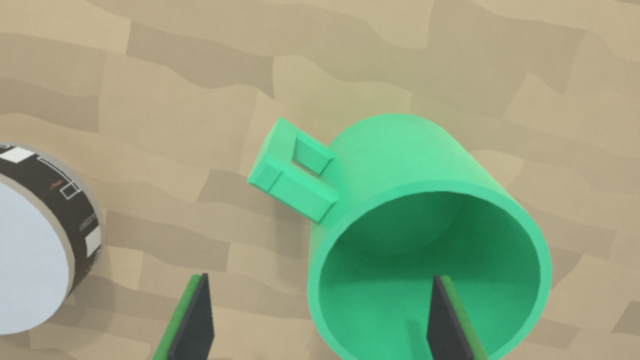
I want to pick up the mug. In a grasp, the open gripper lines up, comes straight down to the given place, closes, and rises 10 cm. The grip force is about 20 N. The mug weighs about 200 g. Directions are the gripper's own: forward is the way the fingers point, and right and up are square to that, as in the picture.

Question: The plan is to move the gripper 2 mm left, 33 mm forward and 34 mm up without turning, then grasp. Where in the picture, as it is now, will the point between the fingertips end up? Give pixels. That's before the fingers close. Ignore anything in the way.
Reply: [315, 163]

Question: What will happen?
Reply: A finger hits the mug on the way in.

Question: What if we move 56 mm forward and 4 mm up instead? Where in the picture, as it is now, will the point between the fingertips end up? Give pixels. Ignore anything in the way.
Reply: [321, 211]

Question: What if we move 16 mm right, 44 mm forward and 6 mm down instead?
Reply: [360, 248]

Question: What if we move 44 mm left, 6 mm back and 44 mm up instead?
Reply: [147, 176]

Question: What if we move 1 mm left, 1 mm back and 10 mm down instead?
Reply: [318, 332]
